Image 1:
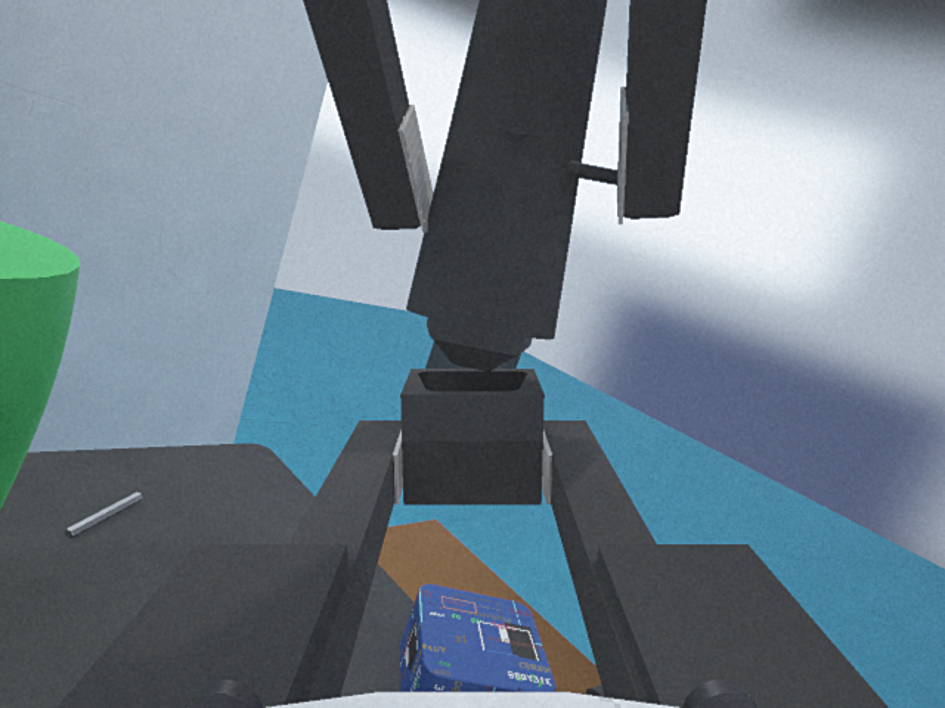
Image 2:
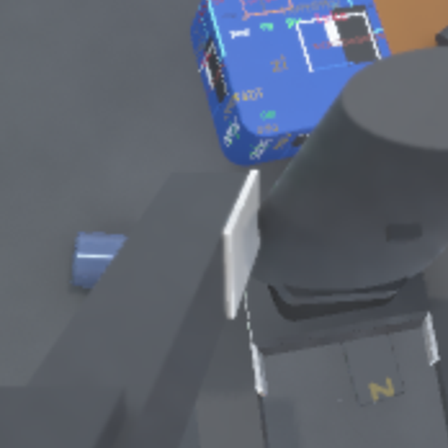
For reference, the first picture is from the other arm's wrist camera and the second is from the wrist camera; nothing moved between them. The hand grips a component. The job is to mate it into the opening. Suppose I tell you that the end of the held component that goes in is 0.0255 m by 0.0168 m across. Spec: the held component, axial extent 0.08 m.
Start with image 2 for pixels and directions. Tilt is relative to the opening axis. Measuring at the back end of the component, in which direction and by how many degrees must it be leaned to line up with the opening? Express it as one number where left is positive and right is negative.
+11°
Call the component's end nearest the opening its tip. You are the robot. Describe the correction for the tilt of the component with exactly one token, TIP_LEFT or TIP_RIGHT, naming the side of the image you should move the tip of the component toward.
TIP_RIGHT
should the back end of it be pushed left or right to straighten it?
left
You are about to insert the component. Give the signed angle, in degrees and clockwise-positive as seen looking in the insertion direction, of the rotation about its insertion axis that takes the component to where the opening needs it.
-4°
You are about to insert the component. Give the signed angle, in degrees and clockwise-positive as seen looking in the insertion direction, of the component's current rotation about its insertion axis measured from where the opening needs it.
+4°
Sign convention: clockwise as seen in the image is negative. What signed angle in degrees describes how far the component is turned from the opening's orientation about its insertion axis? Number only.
-4
